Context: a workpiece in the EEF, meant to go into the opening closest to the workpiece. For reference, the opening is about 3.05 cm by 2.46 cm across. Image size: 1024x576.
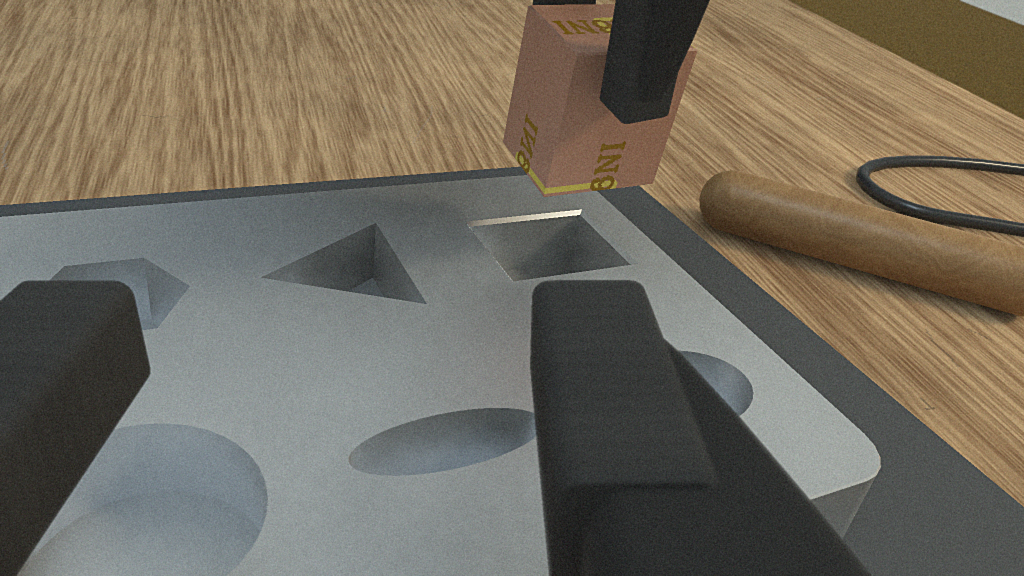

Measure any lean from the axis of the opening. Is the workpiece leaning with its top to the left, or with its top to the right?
Top to the right

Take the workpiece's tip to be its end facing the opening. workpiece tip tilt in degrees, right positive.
-3

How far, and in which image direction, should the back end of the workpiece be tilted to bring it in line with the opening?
3° to the left

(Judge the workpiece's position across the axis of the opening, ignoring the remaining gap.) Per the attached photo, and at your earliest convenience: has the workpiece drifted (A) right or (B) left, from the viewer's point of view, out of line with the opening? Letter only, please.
A

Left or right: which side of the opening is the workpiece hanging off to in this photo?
right

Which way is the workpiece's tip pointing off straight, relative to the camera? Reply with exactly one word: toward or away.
away

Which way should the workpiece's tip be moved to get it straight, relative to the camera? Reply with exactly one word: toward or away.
toward

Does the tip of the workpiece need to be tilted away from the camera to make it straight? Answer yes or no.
no

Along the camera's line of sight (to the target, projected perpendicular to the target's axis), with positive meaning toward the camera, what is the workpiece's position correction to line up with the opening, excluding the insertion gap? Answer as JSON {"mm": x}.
{"mm": -2.2}

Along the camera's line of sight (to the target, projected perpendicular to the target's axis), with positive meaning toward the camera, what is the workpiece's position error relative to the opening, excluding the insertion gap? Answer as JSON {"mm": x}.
{"mm": 2.2}
